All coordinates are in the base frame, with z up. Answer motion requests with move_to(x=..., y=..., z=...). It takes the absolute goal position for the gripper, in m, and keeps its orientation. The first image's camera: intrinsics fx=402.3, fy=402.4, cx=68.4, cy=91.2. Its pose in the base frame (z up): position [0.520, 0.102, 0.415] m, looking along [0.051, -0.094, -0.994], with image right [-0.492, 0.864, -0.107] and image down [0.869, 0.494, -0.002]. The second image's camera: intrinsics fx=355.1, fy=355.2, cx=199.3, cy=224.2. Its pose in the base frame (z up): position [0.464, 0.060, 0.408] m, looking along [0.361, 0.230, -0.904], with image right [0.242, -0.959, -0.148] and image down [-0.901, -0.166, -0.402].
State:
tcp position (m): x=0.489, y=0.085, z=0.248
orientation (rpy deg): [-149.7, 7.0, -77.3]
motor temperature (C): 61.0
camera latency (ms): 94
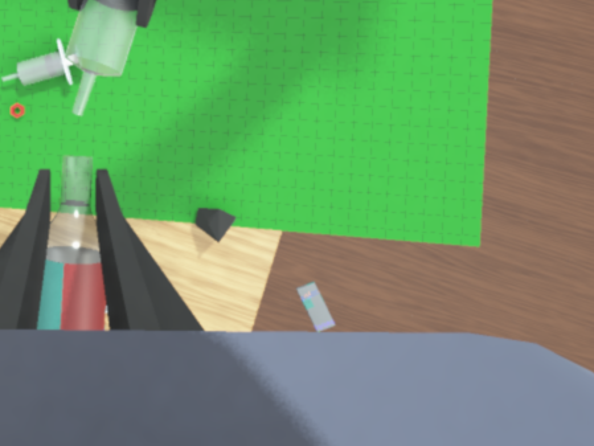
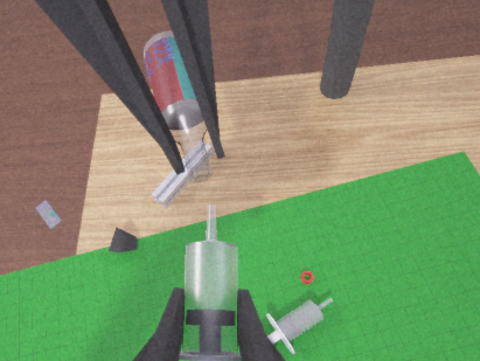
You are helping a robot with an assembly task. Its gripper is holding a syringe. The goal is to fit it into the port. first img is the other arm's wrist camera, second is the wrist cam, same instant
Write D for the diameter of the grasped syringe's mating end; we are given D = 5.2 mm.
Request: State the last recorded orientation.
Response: [-149.7, 7.0, -77.3]
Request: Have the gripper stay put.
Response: move_to(x=0.489, y=0.085, z=0.248)
